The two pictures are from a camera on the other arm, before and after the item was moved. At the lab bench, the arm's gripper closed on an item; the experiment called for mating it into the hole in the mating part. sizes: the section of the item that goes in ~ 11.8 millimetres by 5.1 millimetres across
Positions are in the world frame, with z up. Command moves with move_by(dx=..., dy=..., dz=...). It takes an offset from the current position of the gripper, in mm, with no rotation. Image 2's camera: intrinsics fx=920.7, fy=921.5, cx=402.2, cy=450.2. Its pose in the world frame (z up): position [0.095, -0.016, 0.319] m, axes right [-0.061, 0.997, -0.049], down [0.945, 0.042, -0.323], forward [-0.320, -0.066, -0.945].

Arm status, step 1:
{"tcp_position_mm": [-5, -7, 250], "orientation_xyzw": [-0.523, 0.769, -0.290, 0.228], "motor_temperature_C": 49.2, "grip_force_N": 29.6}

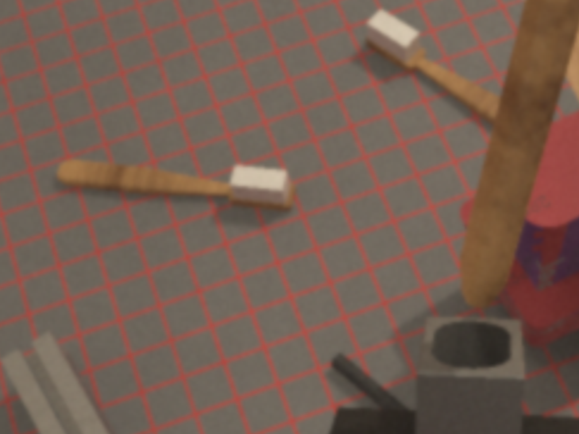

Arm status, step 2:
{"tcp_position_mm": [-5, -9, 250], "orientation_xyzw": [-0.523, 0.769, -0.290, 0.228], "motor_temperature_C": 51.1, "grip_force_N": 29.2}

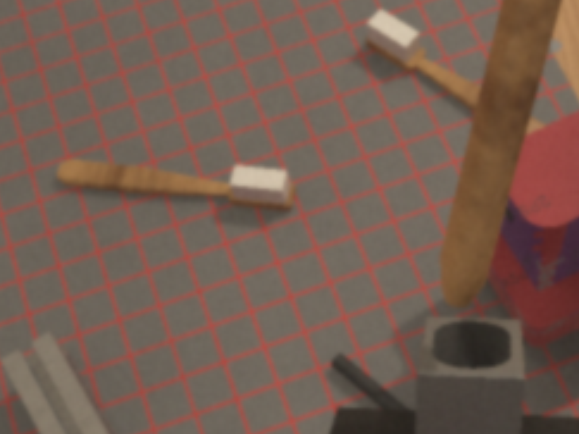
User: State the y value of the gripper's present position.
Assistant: -9 mm
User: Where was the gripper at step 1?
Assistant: [-5, -7, 250]
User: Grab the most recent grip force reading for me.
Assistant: 29.2 N
